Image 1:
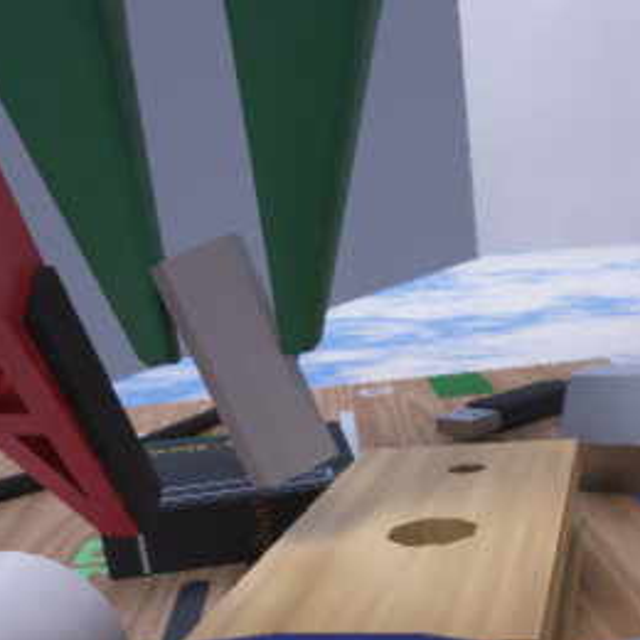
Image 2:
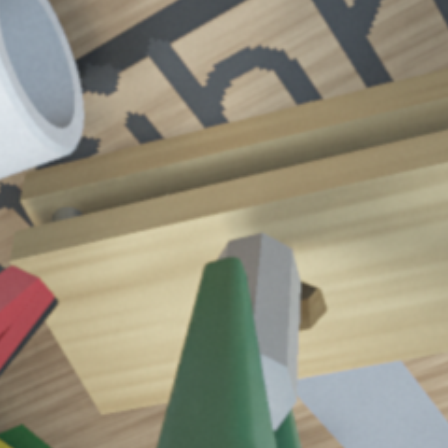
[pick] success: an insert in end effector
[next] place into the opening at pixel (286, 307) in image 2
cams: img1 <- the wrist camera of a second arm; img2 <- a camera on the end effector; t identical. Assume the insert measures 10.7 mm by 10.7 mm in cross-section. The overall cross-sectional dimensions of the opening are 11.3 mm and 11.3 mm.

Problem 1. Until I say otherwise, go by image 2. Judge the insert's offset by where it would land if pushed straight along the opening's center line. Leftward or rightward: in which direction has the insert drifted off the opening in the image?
Leftward
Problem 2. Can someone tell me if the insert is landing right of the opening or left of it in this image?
It's landing left of it.
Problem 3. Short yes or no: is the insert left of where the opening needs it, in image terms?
Yes
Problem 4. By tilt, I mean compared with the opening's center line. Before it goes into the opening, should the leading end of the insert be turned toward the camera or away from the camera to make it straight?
toward
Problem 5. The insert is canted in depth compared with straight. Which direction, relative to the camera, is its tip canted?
Away from the camera
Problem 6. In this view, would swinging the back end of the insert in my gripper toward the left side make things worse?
Yes
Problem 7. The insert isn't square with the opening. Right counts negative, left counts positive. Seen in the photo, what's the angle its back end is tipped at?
3°
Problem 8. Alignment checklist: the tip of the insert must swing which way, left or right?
left
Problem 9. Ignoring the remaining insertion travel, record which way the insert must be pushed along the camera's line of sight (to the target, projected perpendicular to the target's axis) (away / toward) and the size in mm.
Away, 16.2 mm
